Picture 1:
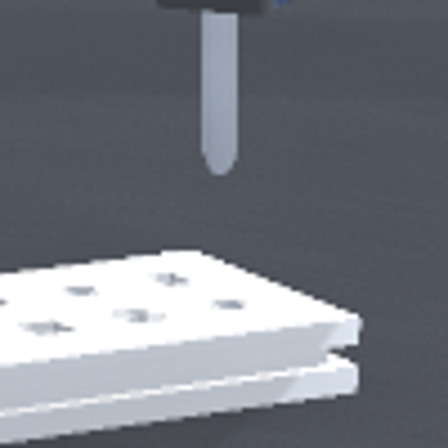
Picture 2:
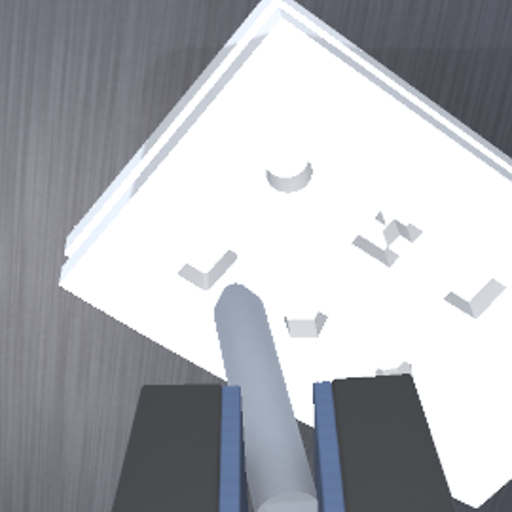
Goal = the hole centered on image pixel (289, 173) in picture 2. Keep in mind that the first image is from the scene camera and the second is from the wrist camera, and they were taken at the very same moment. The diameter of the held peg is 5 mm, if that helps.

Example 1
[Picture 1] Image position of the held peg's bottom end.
(220, 171)

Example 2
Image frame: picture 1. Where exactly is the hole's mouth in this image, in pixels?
(228, 303)

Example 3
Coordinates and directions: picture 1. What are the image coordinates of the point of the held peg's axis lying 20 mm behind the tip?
(219, 34)

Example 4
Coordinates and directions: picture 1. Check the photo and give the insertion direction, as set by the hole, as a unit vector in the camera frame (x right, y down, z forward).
[0.00, 0.97, 0.23]

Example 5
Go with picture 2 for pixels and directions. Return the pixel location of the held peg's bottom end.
(234, 293)

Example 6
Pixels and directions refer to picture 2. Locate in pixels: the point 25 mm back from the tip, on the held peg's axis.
(276, 467)

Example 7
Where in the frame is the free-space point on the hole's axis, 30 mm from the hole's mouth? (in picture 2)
(322, 334)

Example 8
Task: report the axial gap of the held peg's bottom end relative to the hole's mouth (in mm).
17 mm

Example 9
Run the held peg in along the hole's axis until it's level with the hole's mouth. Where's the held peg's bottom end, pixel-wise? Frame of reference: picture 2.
(227, 207)

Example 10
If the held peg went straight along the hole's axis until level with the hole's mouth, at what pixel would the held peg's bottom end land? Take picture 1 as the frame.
(216, 289)

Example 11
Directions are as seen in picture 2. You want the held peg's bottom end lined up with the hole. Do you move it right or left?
Right

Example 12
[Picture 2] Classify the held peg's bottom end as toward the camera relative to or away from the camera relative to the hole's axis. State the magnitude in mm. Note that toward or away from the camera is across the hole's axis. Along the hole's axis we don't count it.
Away, 3 mm

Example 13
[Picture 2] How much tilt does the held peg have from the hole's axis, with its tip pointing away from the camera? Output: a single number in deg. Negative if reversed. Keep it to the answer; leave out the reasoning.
-1

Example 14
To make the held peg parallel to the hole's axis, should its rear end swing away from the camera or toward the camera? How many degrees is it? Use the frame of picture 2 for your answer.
Toward, 1°

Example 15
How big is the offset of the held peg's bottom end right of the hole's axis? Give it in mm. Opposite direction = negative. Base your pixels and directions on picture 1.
-2

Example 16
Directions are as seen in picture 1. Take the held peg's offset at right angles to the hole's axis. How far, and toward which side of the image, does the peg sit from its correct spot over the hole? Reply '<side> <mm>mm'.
left 2mm

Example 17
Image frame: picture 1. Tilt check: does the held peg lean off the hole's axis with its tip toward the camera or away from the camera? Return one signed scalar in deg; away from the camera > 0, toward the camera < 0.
4

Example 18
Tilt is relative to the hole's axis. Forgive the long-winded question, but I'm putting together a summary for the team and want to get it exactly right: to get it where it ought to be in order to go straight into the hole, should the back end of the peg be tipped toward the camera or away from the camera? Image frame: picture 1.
Away
